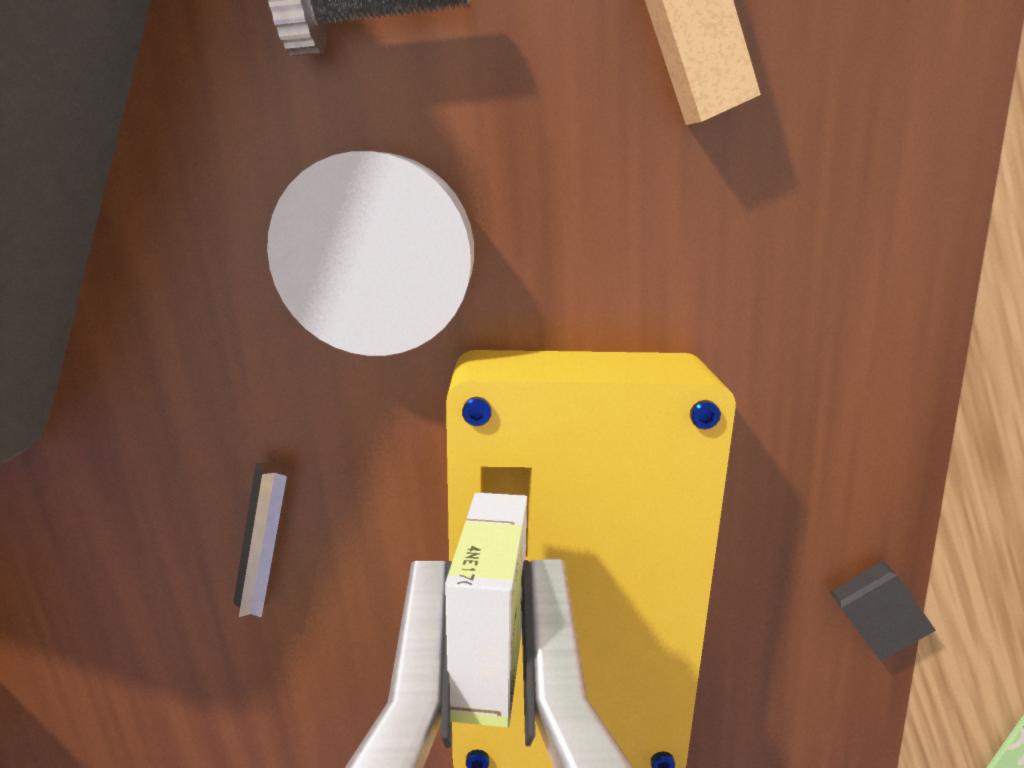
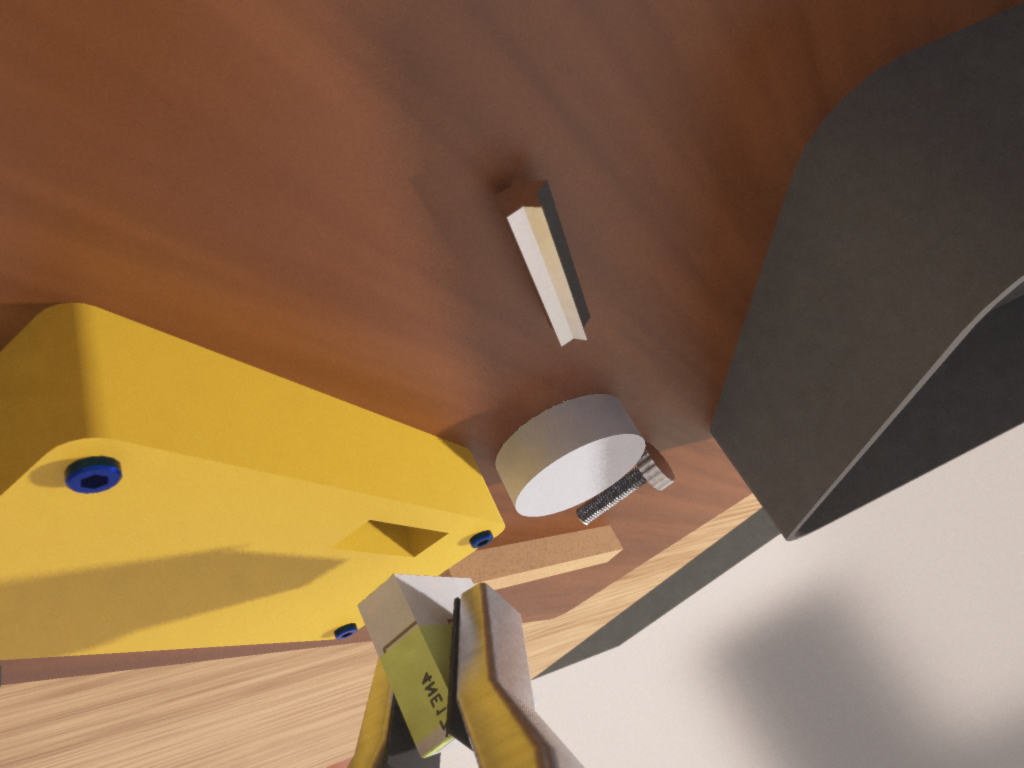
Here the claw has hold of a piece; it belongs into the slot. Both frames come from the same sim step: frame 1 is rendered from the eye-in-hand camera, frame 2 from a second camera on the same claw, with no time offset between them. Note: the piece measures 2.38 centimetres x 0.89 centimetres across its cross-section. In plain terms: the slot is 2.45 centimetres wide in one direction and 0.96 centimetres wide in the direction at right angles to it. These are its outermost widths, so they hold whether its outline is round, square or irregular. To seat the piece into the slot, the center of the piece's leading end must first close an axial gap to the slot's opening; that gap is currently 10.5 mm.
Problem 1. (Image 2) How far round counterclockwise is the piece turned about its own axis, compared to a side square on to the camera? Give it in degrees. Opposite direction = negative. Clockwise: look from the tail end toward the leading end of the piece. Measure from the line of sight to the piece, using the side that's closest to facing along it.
30.9
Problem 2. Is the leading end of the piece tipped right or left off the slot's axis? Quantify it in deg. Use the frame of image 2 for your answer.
left, 5.1 degrees
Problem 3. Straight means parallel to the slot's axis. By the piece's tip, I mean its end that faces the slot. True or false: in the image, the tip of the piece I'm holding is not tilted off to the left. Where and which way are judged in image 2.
False
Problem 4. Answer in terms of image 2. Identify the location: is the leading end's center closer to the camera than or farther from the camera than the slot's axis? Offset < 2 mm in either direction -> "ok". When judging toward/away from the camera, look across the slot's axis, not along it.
ok
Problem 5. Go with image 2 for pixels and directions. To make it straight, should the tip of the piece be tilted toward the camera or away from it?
The tip should be tilted 3.2° toward the camera.
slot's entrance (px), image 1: (505, 524)
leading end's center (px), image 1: (500, 553)
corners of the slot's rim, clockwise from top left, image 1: (480, 466), (531, 467), (528, 579), (480, 578)
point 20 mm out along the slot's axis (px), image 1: (504, 589)
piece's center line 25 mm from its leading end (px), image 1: (479, 655)
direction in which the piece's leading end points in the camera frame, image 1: [0.10, -0.32, 0.94]
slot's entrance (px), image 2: (394, 540)
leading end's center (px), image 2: (417, 589)
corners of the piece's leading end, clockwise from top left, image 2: (356, 604), (393, 572), (470, 577), (437, 604)
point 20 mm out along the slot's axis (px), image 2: (431, 642)
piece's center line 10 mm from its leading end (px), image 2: (441, 639)
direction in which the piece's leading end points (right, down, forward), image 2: [-0.49, -0.70, 0.52]
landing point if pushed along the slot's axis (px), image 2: (398, 538)
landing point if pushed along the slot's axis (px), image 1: (501, 522)
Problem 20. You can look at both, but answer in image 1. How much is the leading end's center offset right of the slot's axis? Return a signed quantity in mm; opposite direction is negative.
-0.7
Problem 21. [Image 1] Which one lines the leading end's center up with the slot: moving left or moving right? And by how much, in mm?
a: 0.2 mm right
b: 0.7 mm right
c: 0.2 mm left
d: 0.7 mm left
b
